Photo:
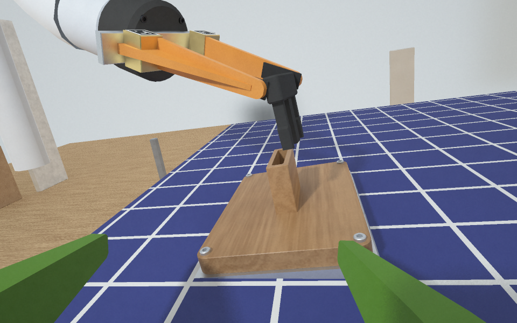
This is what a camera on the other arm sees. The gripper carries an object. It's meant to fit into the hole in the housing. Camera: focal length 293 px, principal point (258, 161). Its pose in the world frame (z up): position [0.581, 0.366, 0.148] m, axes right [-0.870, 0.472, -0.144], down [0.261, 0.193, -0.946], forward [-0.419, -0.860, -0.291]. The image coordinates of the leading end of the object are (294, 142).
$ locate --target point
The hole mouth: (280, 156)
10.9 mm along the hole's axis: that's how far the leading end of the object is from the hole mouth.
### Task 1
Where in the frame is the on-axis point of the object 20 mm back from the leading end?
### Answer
(287, 111)
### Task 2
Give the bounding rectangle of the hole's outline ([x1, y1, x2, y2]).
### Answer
[271, 148, 288, 165]
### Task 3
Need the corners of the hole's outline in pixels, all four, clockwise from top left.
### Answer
(277, 150), (288, 148), (283, 163), (271, 165)
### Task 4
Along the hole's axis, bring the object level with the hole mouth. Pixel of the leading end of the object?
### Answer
(297, 159)
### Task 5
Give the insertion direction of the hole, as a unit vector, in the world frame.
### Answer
[-0.06, 0.05, -1.00]
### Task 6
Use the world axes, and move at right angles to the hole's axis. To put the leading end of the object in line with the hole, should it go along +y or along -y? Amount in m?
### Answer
0.0173 m -y
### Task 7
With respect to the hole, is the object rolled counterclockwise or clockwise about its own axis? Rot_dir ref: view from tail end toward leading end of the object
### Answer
clockwise
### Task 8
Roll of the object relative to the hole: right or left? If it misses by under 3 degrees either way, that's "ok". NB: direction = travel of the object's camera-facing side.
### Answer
left
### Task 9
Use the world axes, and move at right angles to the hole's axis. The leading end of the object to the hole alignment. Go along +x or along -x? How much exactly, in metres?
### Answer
0.0018 m +x
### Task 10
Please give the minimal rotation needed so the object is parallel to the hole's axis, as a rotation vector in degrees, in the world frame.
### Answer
[-3, 0, 0]
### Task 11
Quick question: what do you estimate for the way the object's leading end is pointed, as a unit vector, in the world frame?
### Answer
[-0.07, 0.09, -0.99]
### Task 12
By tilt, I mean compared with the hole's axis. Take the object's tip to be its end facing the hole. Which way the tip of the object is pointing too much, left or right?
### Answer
It points too much to the right.
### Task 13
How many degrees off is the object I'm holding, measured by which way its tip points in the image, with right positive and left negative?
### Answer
2°
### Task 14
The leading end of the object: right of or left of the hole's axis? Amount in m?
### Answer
0.0105 m right
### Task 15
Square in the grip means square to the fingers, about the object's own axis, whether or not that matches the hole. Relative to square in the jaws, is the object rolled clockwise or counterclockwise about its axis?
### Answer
counterclockwise
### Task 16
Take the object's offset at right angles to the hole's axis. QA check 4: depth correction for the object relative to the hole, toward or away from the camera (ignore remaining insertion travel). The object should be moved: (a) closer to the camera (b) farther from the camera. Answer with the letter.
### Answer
b
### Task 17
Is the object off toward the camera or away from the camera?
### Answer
toward the camera
